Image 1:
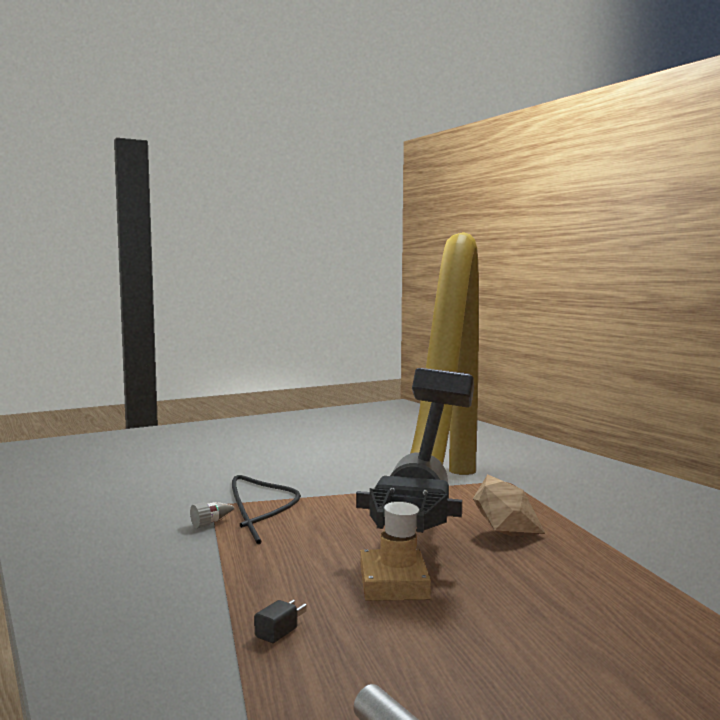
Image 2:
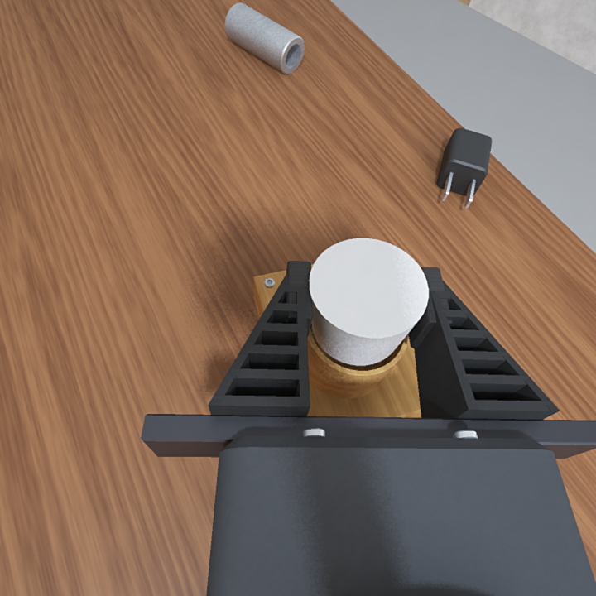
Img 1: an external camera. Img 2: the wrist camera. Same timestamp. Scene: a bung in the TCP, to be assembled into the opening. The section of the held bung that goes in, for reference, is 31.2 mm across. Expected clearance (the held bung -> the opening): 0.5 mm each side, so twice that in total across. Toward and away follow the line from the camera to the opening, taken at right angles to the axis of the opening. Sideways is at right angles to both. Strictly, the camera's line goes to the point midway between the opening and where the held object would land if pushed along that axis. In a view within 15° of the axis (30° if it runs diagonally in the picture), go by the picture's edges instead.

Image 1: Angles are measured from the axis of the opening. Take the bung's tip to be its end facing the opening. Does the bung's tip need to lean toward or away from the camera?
It needs to lean toward the camera.

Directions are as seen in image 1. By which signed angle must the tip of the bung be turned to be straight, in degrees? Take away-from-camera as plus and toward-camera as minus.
-2°

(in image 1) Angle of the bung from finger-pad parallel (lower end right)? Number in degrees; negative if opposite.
-3

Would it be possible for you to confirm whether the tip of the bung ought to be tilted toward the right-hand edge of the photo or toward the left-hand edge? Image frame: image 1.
It ought to be tilted toward the right-hand edge.
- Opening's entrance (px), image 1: x=398, y=534
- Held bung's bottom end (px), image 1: x=400, y=531
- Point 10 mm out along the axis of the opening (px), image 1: x=398, y=525
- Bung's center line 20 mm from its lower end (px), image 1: x=401, y=511
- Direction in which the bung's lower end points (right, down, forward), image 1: [-0.05, 0.98, 0.17]
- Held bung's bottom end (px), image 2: x=356, y=323
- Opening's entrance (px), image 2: x=357, y=325
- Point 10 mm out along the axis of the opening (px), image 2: x=364, y=310
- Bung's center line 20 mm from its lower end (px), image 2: x=367, y=290
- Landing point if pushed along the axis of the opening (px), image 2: x=354, y=328
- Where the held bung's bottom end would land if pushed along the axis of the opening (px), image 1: x=400, y=534
